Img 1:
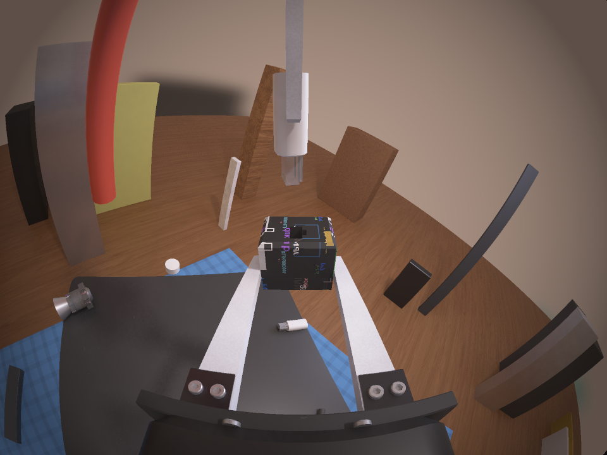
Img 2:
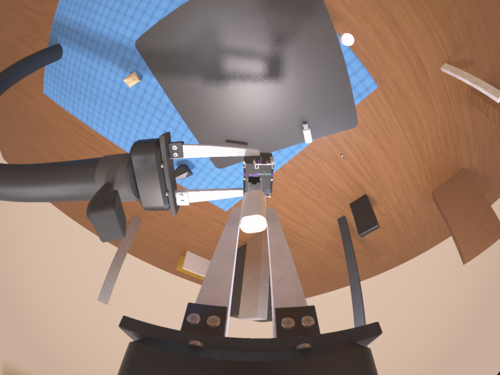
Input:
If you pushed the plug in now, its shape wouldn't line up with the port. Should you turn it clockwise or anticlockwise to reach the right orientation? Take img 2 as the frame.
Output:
Turn it clockwise.
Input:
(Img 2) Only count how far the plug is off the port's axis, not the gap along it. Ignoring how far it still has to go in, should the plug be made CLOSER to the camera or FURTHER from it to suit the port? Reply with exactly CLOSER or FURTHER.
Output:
FURTHER
